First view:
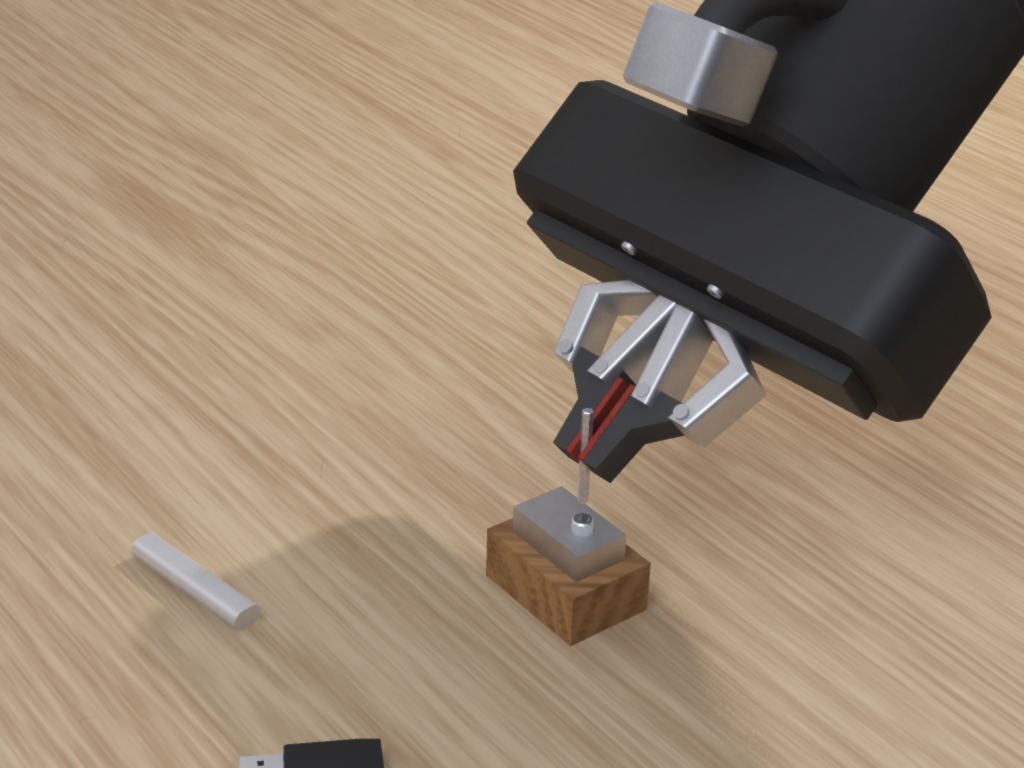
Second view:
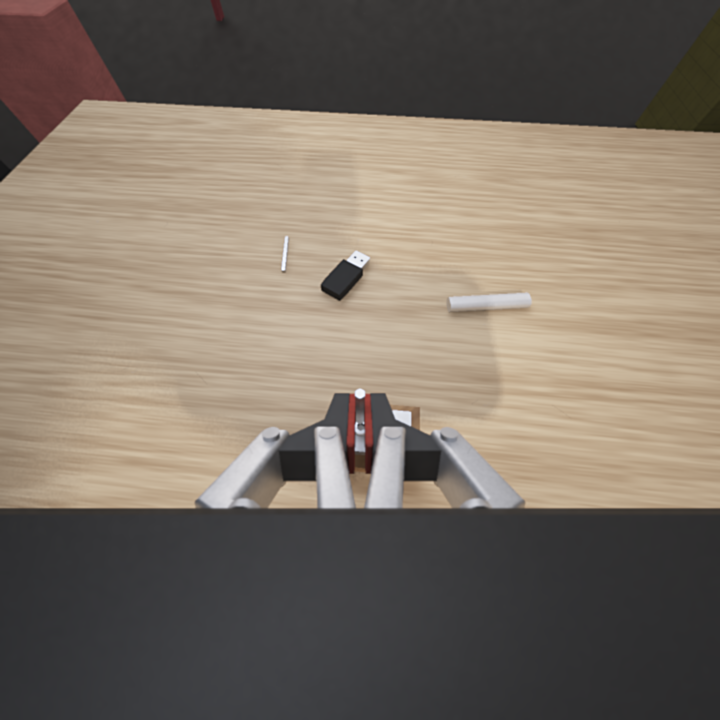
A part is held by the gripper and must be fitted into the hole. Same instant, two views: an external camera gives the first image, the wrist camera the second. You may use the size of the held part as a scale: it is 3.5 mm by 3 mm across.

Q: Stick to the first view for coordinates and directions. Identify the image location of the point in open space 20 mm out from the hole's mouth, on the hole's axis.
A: [586, 463]
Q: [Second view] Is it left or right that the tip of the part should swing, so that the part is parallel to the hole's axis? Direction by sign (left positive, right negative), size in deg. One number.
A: 0
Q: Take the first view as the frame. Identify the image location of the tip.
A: [582, 501]
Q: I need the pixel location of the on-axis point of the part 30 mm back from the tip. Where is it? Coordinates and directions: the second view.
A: [360, 395]
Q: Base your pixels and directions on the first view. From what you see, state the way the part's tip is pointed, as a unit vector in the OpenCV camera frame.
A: [-0.03, 0.85, 0.52]
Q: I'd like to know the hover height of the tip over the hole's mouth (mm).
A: 7.0 mm
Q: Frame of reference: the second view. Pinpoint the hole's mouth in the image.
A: [360, 426]
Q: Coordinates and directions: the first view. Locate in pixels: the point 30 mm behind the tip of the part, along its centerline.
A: [587, 416]
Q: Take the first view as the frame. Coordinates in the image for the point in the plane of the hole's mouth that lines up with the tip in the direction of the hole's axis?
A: [581, 520]
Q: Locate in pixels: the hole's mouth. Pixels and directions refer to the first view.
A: [582, 518]
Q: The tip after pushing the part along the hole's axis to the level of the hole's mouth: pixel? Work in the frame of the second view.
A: [360, 424]
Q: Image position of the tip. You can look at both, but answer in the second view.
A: [360, 420]
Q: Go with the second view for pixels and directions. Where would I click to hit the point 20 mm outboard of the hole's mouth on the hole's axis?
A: [360, 413]
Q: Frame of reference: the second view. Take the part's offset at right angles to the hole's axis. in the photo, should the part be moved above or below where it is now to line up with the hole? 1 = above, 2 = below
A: 2
